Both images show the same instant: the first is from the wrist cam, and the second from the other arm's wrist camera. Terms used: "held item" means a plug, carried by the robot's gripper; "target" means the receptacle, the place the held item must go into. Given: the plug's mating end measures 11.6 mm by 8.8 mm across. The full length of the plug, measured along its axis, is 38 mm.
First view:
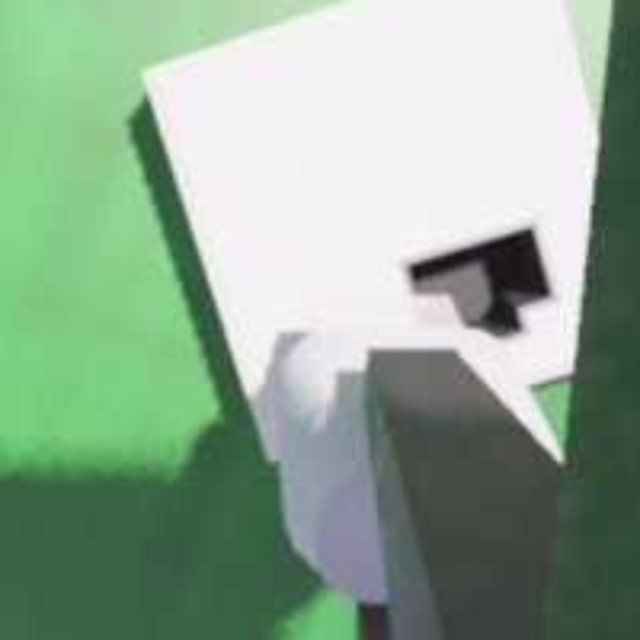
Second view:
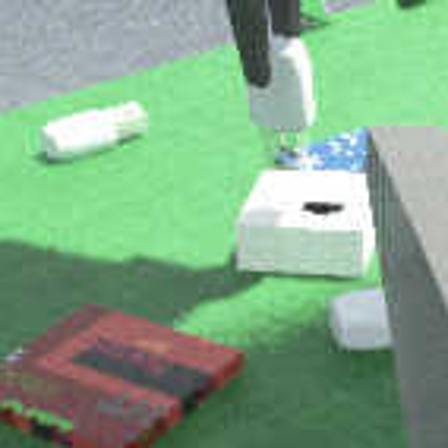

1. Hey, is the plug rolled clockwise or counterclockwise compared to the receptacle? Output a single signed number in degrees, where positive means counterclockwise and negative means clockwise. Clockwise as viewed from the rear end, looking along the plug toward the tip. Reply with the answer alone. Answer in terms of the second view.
-18
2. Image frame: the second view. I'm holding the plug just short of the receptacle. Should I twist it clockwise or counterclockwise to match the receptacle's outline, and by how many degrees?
Counterclockwise, 18 degrees.
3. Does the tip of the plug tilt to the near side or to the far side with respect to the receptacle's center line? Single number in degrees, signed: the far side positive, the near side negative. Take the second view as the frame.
11
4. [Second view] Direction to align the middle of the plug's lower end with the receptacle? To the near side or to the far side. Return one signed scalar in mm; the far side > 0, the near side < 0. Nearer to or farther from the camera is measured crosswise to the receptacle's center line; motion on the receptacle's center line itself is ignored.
-2.2
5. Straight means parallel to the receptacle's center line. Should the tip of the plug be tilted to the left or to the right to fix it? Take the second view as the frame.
The tip should be tilted to the left.
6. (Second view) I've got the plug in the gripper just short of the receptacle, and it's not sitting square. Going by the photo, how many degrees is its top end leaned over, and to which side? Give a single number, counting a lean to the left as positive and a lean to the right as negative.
2°
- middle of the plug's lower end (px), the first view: (377, 333)
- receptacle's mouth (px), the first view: (479, 281)
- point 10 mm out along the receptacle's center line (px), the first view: (492, 294)
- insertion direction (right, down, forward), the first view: [0.06, -0.26, 0.96]
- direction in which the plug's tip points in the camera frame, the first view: [0.00, -0.44, 0.90]
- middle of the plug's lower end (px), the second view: (286, 165)
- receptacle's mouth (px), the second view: (322, 207)
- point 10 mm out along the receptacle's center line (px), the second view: (321, 175)
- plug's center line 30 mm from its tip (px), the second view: (277, 71)
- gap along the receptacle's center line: 12.7 mm
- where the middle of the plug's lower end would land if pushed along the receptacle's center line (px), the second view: (288, 205)
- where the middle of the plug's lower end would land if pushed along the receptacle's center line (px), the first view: (372, 313)
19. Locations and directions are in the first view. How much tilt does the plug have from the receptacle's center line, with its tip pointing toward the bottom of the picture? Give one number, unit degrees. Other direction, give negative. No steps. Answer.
-11
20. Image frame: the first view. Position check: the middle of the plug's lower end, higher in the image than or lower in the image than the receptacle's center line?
lower
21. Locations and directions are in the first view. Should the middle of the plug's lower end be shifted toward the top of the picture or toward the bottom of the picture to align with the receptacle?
up
